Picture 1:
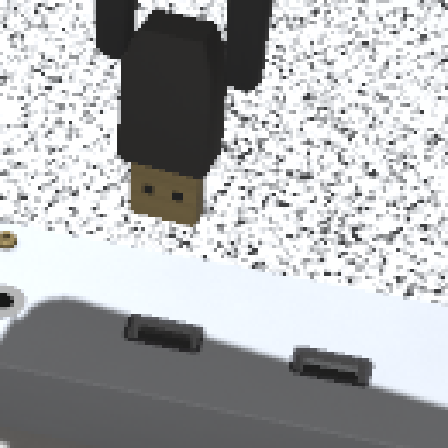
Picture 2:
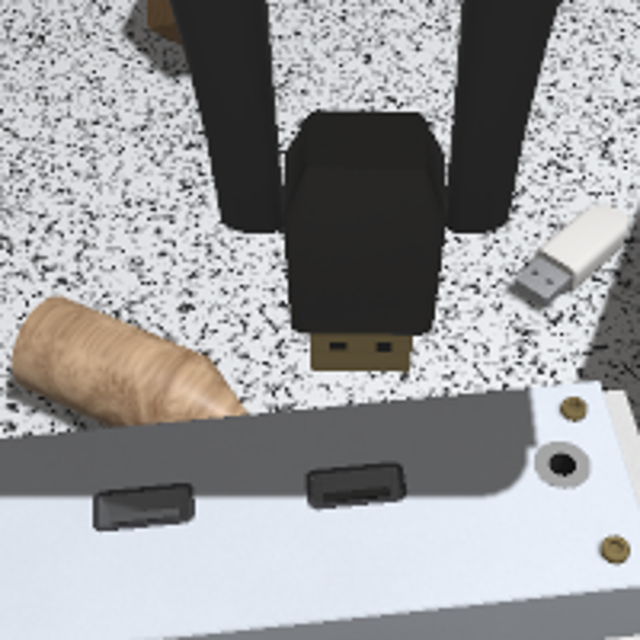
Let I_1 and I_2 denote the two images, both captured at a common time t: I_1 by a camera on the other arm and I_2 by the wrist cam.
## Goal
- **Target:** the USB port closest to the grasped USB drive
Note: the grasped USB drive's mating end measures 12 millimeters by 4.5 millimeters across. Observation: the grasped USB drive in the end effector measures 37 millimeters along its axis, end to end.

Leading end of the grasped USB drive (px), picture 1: [165, 213]
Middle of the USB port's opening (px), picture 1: [164, 333]
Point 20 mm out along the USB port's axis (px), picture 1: [167, 253]
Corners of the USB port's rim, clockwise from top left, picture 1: [133, 316], [201, 329], [195, 350], [126, 336]
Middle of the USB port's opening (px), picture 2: [355, 485]
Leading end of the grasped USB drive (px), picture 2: [360, 357]
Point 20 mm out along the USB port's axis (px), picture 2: [354, 401]
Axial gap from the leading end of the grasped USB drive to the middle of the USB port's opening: 29.2 mm
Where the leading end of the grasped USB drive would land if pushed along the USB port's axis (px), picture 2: [361, 486]
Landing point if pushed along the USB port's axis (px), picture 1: [160, 331]

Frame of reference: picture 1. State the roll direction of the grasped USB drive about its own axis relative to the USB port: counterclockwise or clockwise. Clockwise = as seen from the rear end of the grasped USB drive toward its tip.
Clockwise

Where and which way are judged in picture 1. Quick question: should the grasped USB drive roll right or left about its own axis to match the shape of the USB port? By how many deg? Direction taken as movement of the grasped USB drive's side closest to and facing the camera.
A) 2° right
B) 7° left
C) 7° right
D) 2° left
C

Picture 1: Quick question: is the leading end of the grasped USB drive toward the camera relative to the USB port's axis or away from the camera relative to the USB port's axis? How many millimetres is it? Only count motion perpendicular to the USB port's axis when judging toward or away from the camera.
Away, 0.3 mm

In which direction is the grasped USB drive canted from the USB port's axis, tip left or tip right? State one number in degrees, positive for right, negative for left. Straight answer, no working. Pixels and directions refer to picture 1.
-1

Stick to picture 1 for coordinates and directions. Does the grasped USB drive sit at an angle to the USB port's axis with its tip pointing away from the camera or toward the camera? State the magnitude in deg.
Toward, 7°

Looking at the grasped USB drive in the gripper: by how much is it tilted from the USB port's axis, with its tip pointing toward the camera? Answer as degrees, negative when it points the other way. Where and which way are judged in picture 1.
+7

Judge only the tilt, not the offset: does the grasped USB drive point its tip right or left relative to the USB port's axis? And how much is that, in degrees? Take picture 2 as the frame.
Left, 1°

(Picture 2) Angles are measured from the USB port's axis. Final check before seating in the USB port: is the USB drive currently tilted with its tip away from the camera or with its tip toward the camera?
It is tilted with its tip 7° away from the camera.
